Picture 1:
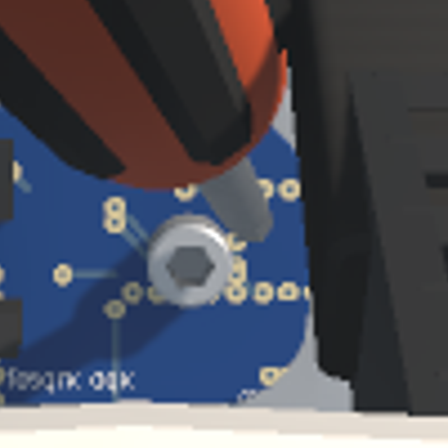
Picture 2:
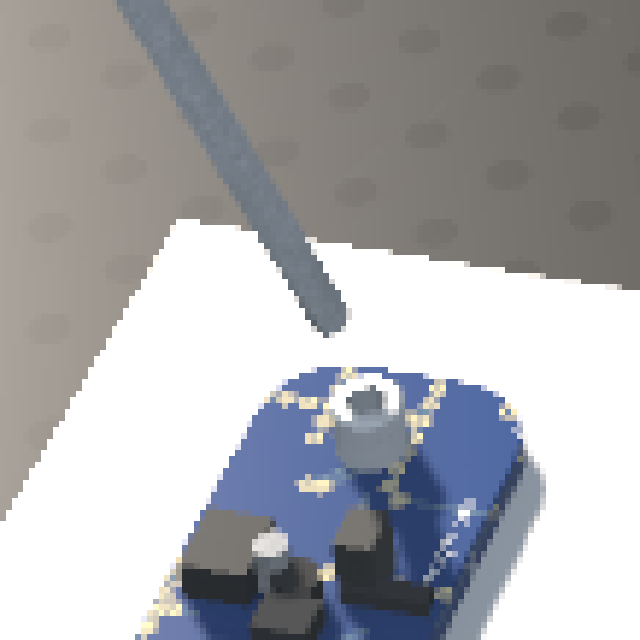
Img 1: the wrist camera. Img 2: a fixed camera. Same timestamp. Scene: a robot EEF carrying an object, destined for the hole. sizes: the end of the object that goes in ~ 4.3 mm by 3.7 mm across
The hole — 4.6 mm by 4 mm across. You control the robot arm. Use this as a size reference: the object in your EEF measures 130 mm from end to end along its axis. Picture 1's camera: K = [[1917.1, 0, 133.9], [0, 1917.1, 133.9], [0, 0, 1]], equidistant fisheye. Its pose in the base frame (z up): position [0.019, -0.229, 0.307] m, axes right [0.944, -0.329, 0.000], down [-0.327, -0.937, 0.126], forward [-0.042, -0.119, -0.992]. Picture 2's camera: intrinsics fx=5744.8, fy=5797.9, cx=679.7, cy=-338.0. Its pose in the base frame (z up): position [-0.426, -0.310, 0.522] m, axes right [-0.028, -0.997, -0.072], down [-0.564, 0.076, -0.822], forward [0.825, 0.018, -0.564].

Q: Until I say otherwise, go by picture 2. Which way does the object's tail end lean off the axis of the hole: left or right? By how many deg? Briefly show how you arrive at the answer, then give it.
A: Tip at (334, 323)
30 mm back along its center line: (209, 115)
If it were straight, that would be at (301, 91)
The difference has a component of 95.2 px left
At about 10.16 px/mm, that's 95.2 / 10.16 = 9.4 mm
Its tail end leans asin(9.4 / 30) = 18° that way, so its tip points right
Answer: Left, 18 degrees

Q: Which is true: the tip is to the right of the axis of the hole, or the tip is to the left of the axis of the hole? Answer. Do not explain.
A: Left

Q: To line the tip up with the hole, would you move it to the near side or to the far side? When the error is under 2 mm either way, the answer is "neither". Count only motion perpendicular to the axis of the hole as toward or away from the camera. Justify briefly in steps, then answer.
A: Tip at (334, 323), hole at (366, 399)
Gap along the axis ≈ 4.7 mm
Pushed straight in, it lands at (338, 358)
Its miss has a component of 44.9 px to the far side
Scale that way ≈ 6.55 px/mm
Offset = 44.9 / 6.55 = 6.9 mm
Answer: Near side
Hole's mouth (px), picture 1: (190, 266)
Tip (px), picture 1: (250, 222)
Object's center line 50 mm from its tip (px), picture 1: (197, 128)
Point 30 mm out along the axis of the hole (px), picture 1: (201, 343)
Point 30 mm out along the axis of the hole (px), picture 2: (335, 168)
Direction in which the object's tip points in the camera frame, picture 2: [0.38, 0.74, 0.55]
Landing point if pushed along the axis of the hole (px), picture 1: (247, 213)

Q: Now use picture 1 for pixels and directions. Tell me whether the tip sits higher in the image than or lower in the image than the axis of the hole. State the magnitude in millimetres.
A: Higher, 4.9 mm
